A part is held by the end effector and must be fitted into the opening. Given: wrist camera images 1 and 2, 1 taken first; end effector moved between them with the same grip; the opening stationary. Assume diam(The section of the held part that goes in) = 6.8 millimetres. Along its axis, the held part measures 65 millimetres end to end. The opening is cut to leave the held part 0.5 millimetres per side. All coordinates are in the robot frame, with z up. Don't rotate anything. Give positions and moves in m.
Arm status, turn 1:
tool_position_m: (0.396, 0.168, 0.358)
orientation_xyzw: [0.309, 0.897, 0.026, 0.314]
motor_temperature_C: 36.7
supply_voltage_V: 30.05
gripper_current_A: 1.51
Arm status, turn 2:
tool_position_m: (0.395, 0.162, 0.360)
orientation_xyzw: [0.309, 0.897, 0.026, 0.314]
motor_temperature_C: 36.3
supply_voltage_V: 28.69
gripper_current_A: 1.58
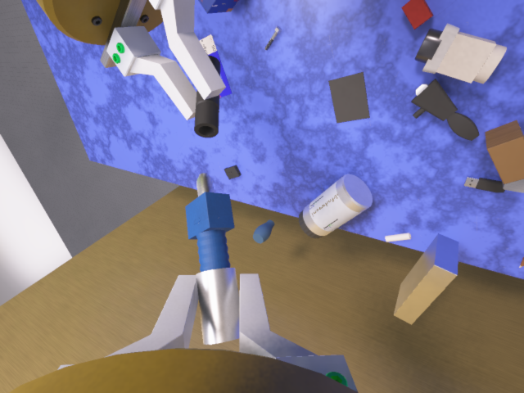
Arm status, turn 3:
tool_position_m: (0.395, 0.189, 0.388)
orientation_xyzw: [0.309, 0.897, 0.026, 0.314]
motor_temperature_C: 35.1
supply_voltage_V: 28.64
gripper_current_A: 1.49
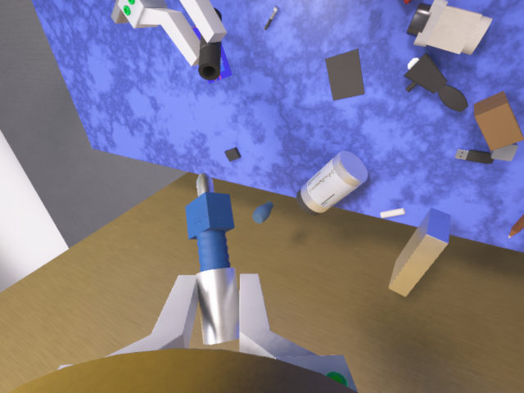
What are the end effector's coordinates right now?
(0.395, 0.189, 0.388)
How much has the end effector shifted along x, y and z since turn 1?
(-0.001, 0.021, 0.030)
